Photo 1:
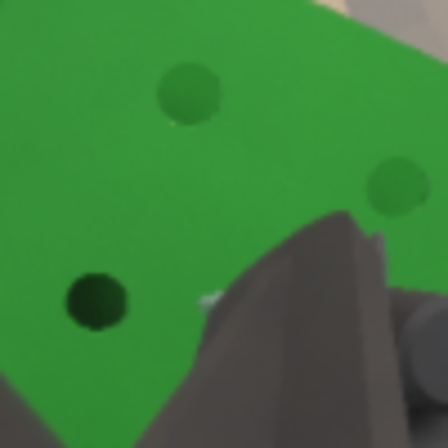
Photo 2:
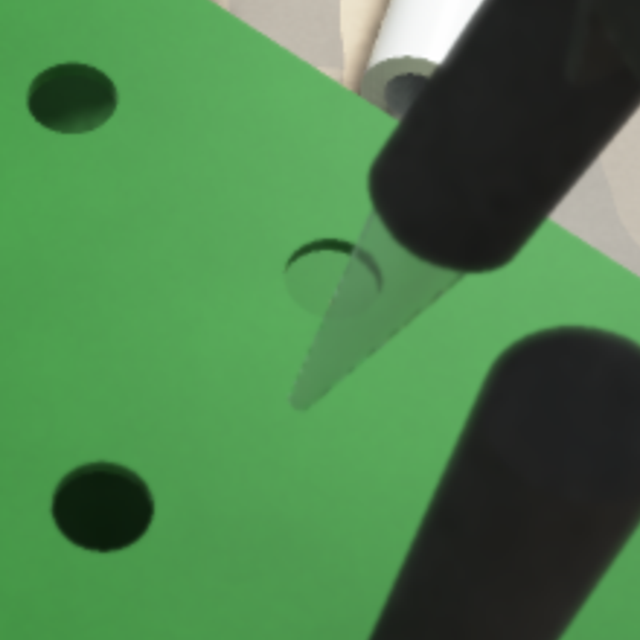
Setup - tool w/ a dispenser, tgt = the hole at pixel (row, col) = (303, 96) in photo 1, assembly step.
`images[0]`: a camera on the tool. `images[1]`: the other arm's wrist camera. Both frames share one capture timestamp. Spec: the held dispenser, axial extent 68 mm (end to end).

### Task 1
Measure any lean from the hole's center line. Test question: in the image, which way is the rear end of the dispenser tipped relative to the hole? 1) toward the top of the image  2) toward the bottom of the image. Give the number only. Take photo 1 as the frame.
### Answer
1
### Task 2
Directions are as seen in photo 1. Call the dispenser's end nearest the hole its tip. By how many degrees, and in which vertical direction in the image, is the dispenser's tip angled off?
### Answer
9° down
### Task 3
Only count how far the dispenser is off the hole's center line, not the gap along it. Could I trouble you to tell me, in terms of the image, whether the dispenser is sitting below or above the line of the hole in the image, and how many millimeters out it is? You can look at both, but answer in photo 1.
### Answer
Above, 3.3 mm
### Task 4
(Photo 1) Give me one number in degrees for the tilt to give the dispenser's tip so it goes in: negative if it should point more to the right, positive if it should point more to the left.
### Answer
-15°
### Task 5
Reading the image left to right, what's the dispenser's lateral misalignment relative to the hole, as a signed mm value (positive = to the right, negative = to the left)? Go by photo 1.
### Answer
+12.7 mm
